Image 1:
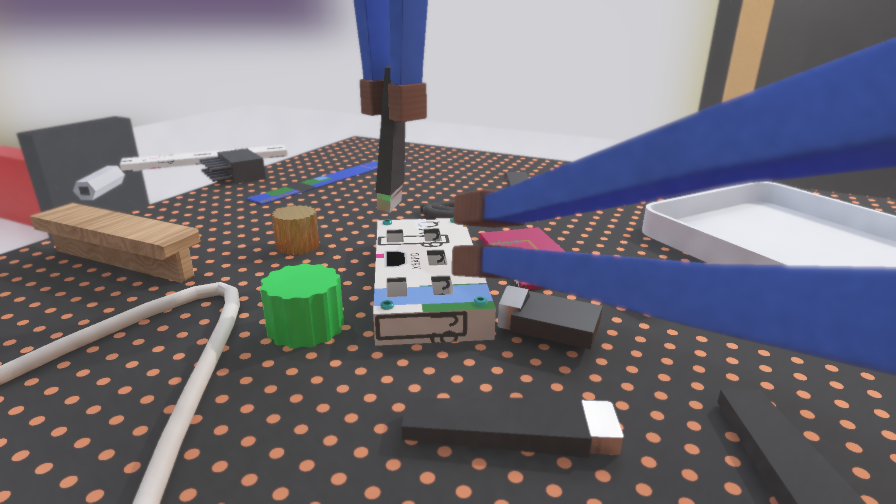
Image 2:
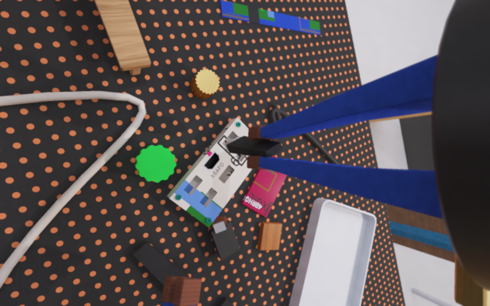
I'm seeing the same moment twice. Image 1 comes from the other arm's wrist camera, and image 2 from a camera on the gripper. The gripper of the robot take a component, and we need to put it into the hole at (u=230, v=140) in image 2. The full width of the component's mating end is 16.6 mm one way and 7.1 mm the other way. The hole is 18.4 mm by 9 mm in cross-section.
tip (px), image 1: [389, 205]
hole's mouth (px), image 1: [395, 235]
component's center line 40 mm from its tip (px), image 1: [393, 128]
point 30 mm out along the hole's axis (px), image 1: [393, 181]
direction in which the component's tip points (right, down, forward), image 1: [-0.10, 0.87, 0.48]
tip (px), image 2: [232, 143]
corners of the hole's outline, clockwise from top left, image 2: [232, 130], [238, 136], [228, 149], [221, 143]
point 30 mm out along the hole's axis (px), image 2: [243, 138]
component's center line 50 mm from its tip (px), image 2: [259, 148]
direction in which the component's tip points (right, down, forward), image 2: [-0.47, -0.11, 0.87]
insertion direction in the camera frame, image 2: [-0.47, 0.00, 0.88]
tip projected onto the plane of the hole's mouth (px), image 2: [224, 144]
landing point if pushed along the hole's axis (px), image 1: [390, 241]
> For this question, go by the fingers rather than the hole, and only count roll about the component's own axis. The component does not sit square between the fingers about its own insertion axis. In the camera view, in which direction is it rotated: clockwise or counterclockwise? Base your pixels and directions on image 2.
Counterclockwise
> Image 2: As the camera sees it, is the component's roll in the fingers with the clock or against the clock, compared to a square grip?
against the clock
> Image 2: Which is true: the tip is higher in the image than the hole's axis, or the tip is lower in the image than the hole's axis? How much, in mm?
lower, 4 mm
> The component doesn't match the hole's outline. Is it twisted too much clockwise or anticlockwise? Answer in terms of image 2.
clockwise
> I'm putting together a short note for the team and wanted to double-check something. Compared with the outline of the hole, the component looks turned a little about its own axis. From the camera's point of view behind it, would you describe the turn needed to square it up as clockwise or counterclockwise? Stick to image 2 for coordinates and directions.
Counterclockwise
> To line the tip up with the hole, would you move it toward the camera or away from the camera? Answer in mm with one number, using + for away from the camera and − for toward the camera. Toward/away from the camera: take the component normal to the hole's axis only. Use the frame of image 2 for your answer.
8
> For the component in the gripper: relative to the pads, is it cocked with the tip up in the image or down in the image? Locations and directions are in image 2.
up
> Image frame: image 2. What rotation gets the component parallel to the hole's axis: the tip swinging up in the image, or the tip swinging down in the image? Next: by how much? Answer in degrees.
down, 7°
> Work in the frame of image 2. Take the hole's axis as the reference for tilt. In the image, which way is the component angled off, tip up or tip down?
Tip up
